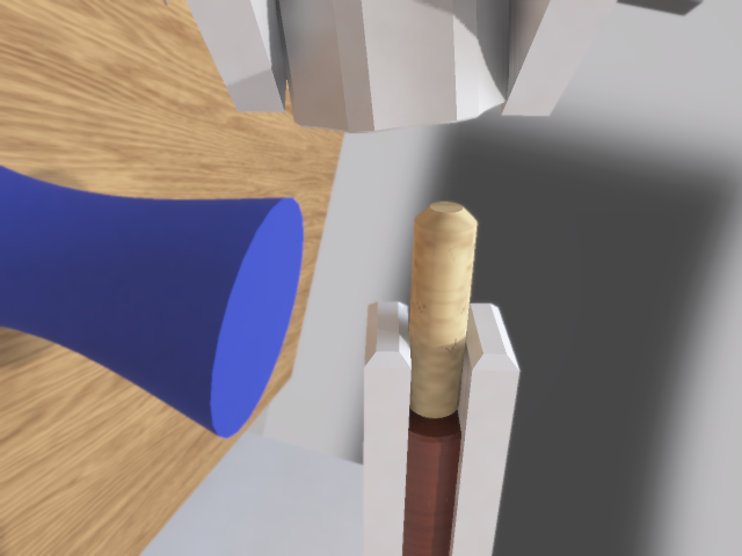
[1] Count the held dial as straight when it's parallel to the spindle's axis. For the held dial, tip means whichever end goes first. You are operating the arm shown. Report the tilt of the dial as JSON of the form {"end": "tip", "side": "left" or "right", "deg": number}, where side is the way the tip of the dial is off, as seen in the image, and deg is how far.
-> {"end": "tip", "side": "right", "deg": 7}
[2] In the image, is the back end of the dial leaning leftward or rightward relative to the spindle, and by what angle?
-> Leftward, 7°
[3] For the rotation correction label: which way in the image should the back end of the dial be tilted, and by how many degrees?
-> Right, 7°
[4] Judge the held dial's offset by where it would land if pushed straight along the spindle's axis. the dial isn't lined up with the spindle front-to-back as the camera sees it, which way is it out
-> back, away from the camera
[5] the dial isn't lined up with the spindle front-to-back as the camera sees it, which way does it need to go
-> forward, toward the camera
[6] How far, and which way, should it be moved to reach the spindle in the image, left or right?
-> 6.7 mm right
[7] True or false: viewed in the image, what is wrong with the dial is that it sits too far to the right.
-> False
